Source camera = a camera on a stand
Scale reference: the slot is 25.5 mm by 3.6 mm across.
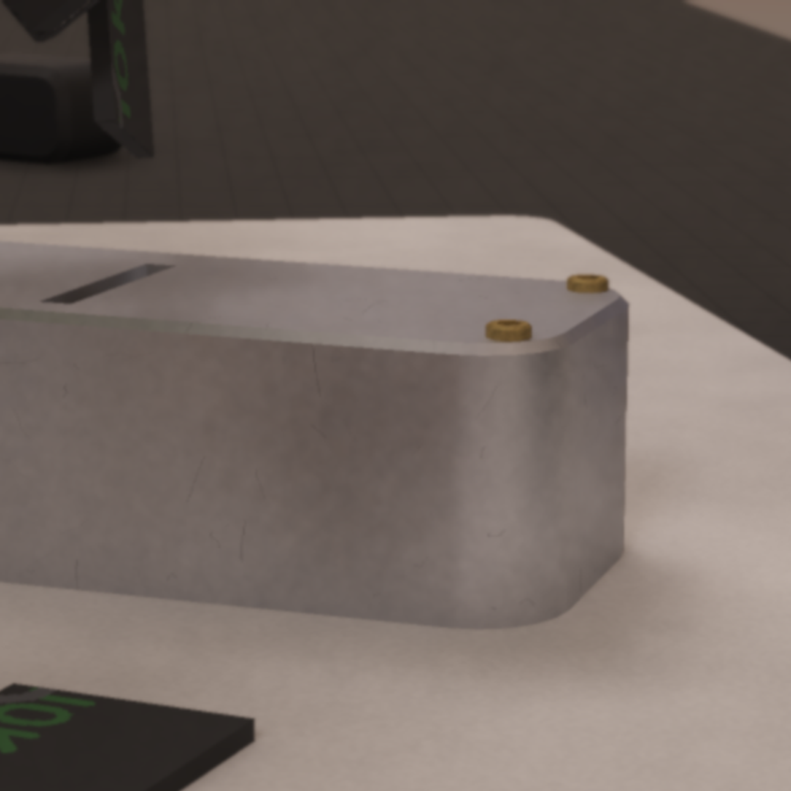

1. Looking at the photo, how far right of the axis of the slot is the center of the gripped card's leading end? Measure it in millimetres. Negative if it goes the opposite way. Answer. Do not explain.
2.0
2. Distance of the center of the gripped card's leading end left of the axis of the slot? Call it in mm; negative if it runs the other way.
-2.0
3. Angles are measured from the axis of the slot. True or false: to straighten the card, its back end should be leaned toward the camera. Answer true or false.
true
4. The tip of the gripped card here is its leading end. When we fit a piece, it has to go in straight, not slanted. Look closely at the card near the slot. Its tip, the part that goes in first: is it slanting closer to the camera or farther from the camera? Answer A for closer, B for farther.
A
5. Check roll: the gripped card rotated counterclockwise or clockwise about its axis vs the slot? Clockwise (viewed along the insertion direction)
Counterclockwise
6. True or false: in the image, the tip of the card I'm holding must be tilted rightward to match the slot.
False
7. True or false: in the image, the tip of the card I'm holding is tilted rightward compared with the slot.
True
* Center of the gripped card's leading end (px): (125,141)
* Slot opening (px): (110,282)
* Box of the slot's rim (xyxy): [38, 263, 176, 304]
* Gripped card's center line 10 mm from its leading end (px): (119,47)
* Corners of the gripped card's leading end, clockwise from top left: (94,122), (115,121), (154,157), (135,159)
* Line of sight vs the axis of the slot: 80 degrees
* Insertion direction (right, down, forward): [-0.03, 0.97, 0.24]
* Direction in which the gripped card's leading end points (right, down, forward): [0.08, 1.00, -0.03]
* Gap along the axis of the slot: 15.0 mm
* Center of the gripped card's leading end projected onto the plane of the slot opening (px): (129,280)
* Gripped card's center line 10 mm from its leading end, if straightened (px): (123,46)
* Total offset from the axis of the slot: 2.4 mm
